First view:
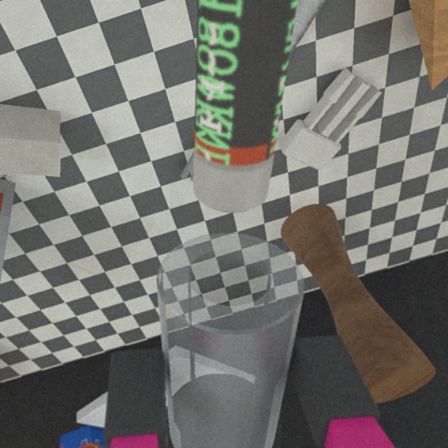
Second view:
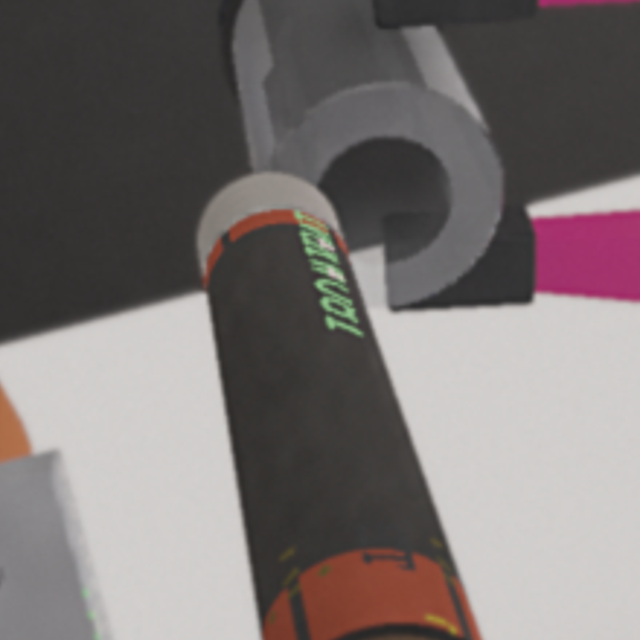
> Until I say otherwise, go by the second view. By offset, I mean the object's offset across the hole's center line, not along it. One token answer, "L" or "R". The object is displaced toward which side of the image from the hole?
L

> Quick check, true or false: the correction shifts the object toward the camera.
False

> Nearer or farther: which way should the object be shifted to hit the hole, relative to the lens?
Farther

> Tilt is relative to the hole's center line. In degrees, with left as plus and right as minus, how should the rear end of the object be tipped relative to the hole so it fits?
+2°

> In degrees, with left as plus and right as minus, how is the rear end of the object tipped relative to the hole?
-2°

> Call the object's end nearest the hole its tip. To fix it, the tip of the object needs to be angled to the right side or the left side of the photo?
It needs to be angled to the right side.
